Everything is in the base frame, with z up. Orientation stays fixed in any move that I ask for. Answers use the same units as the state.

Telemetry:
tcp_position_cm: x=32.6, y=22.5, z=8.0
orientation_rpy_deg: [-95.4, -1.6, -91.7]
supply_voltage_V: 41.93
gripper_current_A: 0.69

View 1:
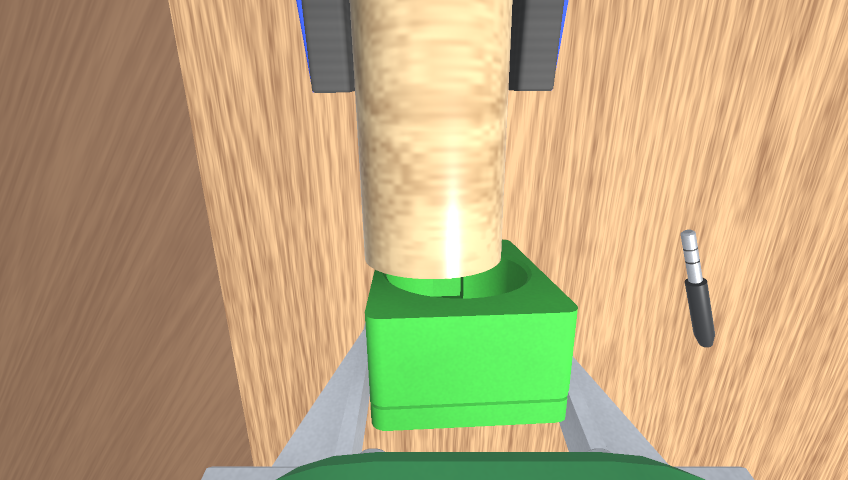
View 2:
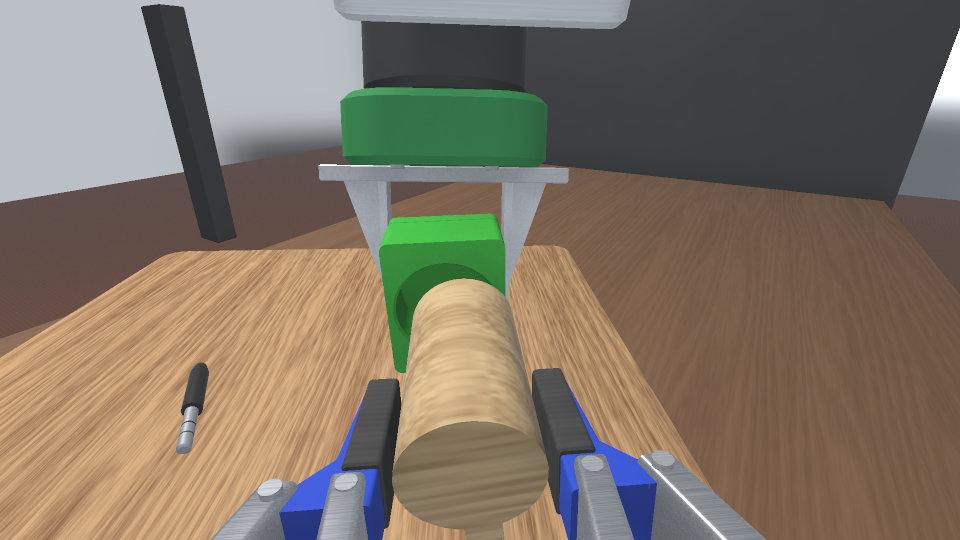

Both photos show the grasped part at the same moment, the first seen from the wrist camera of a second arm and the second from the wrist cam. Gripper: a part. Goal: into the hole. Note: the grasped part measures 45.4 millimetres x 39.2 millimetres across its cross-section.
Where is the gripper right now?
x=32.6, y=22.5, z=8.0
